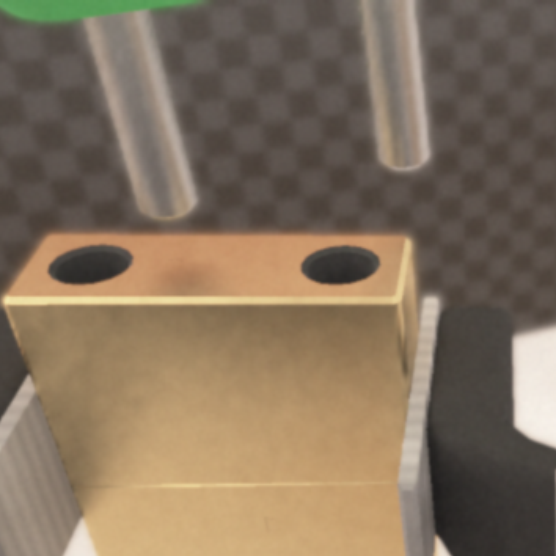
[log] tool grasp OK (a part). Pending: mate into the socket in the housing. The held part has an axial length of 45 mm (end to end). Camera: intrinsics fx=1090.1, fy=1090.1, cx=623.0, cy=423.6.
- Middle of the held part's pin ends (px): (291, 184)
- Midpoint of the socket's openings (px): (216, 264)
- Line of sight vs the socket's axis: 61°
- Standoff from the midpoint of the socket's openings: 3.8 mm
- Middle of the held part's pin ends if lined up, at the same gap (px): (207, 220)
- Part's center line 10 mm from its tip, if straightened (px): (272, 61)
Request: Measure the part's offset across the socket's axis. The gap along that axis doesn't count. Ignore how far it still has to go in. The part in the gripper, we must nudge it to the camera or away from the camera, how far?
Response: To the camera, 4.6 mm.
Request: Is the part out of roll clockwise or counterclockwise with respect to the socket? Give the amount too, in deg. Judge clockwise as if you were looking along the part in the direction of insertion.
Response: Counterclockwise, 24°
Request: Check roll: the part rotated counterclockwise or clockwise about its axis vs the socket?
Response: Counterclockwise
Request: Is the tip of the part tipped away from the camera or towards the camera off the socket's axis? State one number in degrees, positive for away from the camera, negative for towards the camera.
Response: 2
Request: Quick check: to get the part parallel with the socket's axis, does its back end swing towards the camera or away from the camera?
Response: Away
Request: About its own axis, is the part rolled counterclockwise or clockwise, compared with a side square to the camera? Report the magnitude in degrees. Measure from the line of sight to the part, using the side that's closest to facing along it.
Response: Counterclockwise, 10°
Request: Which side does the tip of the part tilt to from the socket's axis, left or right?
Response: Right
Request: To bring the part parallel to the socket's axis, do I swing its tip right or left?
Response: Left
